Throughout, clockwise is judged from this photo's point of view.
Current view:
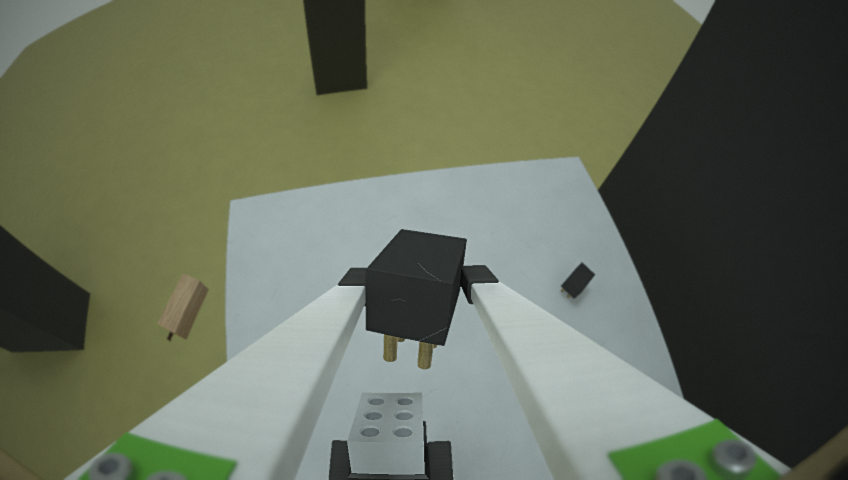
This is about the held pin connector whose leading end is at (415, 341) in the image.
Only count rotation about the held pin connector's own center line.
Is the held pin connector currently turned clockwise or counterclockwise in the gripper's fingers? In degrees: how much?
clockwise, 13.7°
